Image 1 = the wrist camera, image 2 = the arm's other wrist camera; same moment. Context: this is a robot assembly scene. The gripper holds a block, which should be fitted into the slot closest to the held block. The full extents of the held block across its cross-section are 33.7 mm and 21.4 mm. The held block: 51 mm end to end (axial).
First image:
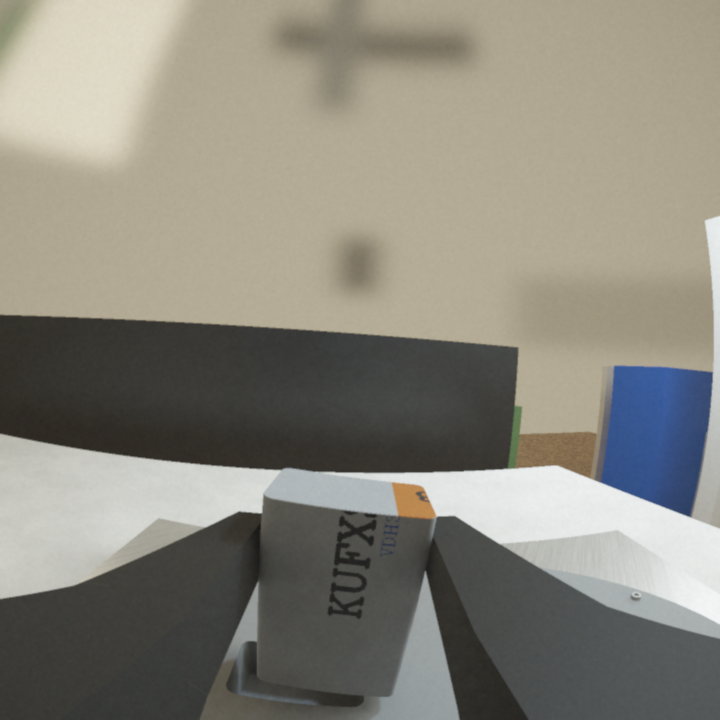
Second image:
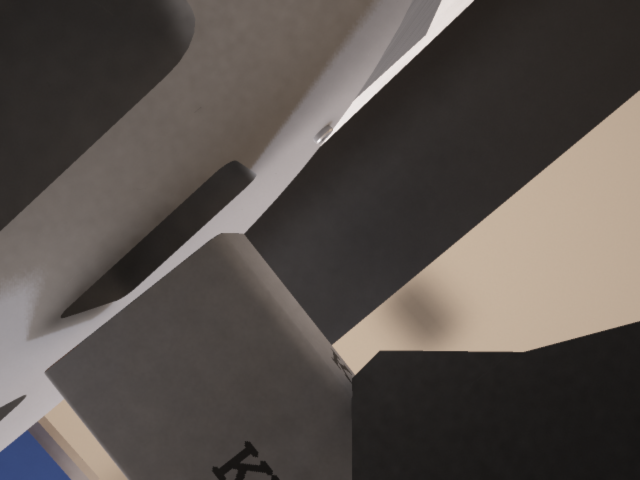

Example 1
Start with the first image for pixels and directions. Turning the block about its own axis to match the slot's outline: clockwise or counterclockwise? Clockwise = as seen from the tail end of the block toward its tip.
Counterclockwise

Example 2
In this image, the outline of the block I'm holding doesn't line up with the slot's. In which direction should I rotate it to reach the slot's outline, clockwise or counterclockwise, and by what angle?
Counterclockwise, 2°.

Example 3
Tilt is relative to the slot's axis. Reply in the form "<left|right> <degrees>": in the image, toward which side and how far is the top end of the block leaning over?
right 3

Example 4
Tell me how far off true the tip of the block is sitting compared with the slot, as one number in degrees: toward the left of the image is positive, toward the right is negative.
3°

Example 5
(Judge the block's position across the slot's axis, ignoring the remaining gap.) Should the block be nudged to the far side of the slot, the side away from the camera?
Yes
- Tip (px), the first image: [328, 664]
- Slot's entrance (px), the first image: [297, 673]
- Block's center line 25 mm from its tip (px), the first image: [338, 592]
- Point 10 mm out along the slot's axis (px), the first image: [297, 648]
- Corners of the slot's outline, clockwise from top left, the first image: [243, 639], [362, 651], [364, 707], [223, 691]
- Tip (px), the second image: [155, 295]
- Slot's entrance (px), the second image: [169, 238]
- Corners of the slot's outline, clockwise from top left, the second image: [52, 322], [231, 157], [259, 175], [124, 298]
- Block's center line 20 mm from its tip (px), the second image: [229, 389]
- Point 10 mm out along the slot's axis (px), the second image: [209, 283]
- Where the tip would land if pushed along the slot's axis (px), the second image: [133, 271]
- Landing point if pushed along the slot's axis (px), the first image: [327, 676]

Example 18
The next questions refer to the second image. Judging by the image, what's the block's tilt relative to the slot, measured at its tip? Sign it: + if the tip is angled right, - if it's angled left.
3°

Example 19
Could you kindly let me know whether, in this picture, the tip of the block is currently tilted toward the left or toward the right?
The tip is tilted toward the right.

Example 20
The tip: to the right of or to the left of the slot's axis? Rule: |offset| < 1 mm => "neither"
Left

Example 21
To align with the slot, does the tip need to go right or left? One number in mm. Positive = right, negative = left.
7.8

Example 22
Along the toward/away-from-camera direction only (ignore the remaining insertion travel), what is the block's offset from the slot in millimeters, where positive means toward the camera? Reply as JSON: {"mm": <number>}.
{"mm": -2.3}

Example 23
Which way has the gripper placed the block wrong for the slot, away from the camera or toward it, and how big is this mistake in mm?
Away from the camera, 2.3 mm.
